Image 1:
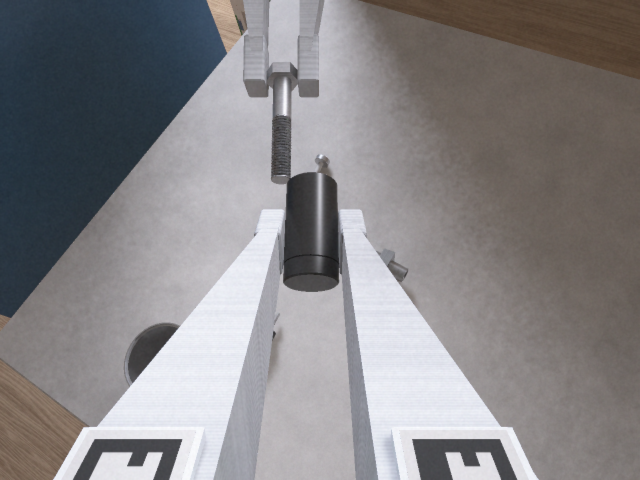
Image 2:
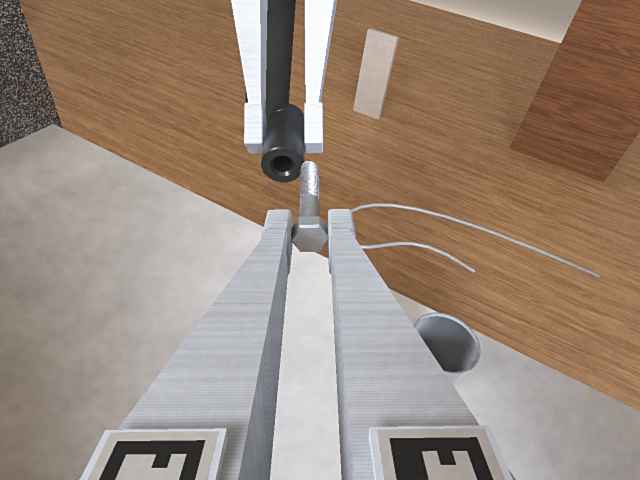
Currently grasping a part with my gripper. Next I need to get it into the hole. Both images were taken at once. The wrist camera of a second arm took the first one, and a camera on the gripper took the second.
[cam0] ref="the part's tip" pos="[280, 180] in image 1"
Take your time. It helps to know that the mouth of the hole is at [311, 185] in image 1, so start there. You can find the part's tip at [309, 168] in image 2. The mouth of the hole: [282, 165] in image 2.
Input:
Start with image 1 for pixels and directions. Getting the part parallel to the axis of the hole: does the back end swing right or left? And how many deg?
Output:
1.1° right

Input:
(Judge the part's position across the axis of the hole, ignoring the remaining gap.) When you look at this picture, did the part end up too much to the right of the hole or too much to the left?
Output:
left

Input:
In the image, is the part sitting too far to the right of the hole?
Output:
No

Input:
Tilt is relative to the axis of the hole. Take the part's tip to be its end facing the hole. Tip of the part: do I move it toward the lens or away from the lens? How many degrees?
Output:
Toward the lens, 6.6°

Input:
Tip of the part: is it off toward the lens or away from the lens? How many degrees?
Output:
Away from the lens, 6.6°
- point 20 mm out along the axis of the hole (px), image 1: [312, 143]
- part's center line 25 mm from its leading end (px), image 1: [281, 124]
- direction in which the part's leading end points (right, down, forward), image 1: [0.01, 0.95, -0.31]
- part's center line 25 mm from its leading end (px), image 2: [309, 199]
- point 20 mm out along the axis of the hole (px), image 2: [280, 194]
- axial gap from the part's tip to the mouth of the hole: 2.3 mm
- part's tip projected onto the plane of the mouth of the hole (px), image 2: [309, 165]
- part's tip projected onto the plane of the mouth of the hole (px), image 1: [280, 185]
